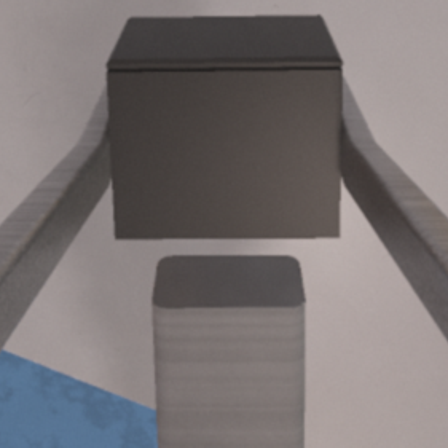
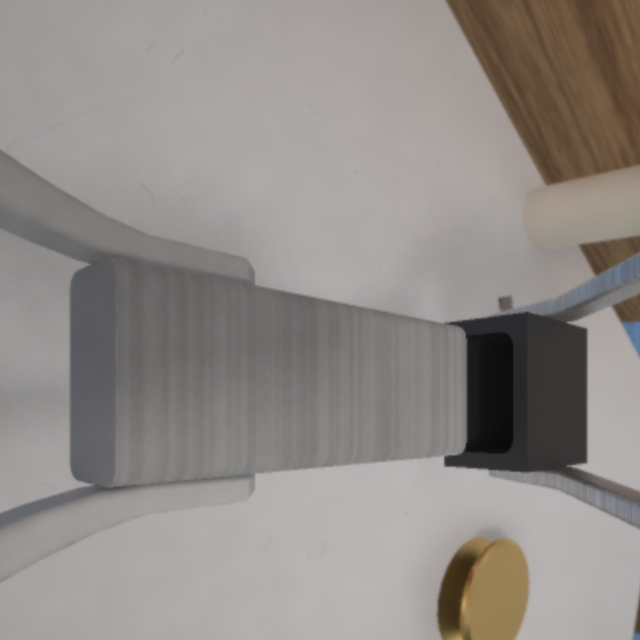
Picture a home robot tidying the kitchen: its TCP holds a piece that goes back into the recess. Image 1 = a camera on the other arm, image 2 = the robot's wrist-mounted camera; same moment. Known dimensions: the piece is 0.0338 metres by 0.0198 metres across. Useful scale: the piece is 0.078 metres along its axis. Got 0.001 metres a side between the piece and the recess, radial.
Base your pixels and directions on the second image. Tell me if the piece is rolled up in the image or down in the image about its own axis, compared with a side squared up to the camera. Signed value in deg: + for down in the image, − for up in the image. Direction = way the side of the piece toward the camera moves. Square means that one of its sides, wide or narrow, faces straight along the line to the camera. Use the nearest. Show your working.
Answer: Across its leading end, its midline runs from (438, 453) to (438, 328)
Square to the camera, that would run from (435, 453) to (441, 328)
So it's rolled about 4° up in the image
So: -4
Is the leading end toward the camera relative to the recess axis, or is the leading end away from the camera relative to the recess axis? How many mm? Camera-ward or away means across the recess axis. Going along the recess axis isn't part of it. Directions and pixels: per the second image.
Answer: 0.0 mm
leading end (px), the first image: (228, 279)
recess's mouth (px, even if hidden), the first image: (227, 199)
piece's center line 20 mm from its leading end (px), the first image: (229, 356)
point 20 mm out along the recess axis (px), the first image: (228, 279)
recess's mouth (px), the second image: (483, 393)
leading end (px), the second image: (438, 391)
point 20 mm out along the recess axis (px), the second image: (438, 391)
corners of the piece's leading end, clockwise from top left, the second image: (412, 331), (466, 325), (466, 455), (412, 452)
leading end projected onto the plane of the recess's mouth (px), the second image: (483, 393)
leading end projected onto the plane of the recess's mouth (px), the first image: (227, 199)
